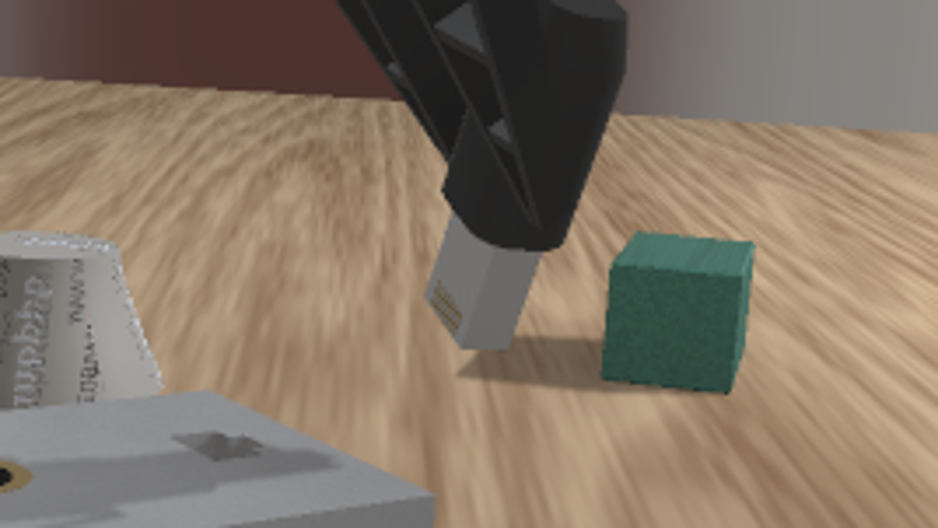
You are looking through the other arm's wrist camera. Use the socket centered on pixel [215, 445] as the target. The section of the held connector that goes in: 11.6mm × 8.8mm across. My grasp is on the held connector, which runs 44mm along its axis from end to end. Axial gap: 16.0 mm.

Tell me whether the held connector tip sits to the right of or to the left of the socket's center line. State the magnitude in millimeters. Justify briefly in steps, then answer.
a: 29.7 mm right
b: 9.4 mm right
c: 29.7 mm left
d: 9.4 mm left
Tip at [465, 325], socket at [215, 445]
Gap along the axis ≈ 16.0 mm
Pushed straight in, it lands at [456, 450]
Its miss has a component of 240.7 px to the right
Scale that way ≈ 8.1 px/mm
Offset = 240.7 / 8.1 = 29.7 mm
So: a
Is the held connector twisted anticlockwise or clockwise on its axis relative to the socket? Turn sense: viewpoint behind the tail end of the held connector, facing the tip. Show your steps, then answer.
Across its tip, its midline runs from [433, 324] to [496, 326]
Matched to the socket, that would run from [436, 327] to [493, 323]
So it's rolled about 9° clockwise
So: clockwise
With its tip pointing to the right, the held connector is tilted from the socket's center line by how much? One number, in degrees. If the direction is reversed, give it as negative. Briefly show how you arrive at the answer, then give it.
Tip at [465, 325]
30 mm back along its center line: [539, 106]
If it were straight, that would be at [481, 78]
The difference has a component of 54.0 px to the right
At about 8.52 px/mm, that's 54.0 / 8.52 = 6.3 mm
Its tail end leans asin(6.3 / 30) = 12° that way, so its tip points to the left
So: -12
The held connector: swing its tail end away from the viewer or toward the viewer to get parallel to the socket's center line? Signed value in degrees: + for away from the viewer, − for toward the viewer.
17
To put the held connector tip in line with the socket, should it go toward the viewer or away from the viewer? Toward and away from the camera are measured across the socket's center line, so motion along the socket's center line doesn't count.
toward
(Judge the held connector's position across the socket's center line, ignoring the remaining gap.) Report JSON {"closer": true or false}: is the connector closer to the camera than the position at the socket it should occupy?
{"closer": false}
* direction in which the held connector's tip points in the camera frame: [-0.28, 0.82, 0.50]
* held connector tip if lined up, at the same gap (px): [220, 317]
